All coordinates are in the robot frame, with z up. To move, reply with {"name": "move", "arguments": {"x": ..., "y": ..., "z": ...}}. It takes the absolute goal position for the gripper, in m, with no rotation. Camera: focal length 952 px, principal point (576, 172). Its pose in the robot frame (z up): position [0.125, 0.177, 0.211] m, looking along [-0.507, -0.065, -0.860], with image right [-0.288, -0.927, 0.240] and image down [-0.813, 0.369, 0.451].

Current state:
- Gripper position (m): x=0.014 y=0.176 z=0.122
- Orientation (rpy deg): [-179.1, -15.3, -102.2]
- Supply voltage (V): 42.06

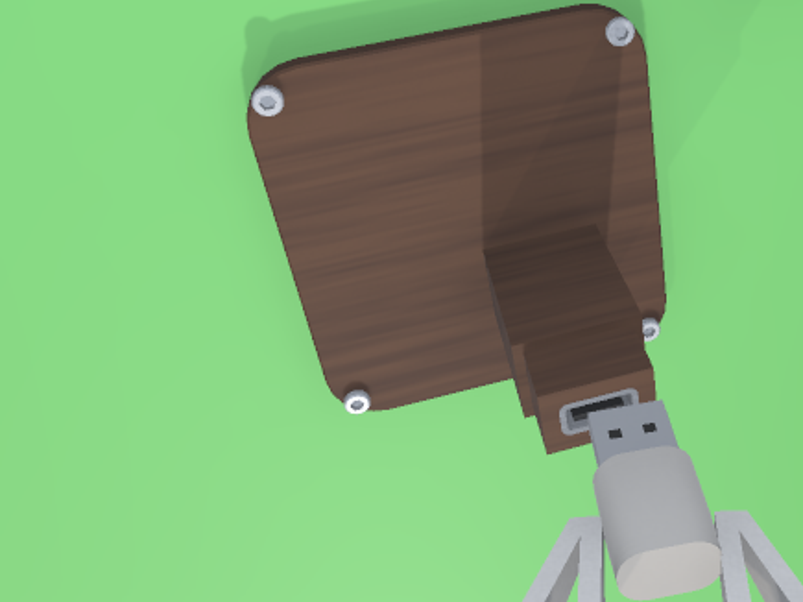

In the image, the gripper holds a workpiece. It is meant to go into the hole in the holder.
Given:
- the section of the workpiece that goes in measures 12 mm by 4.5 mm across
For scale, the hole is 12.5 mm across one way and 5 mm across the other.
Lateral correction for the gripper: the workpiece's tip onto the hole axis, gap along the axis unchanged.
{"name": "move", "arguments": {"x": -0.002, "y": 0.180, "z": 0.122}}
